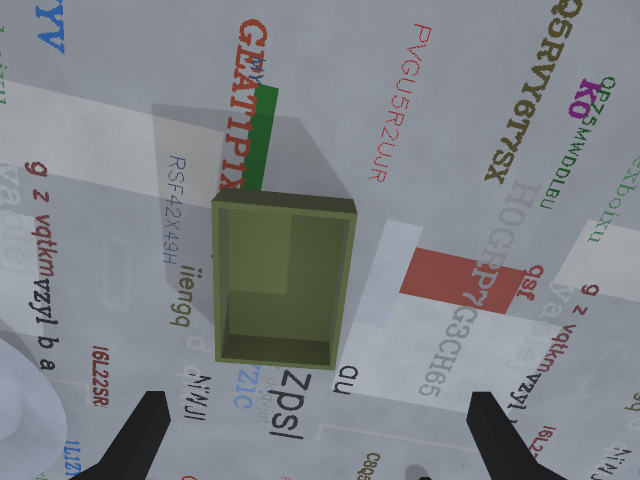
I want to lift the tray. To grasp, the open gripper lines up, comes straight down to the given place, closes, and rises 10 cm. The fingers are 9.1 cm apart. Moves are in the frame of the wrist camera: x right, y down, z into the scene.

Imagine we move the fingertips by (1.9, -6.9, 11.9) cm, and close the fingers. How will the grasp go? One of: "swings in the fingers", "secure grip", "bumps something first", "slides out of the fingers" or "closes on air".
bumps something first

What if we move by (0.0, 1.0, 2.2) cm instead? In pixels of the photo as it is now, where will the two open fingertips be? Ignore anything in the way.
(193, 404) and (444, 404)

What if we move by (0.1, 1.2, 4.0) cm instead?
(212, 391) and (432, 391)

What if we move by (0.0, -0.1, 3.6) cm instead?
(204, 361) and (431, 361)
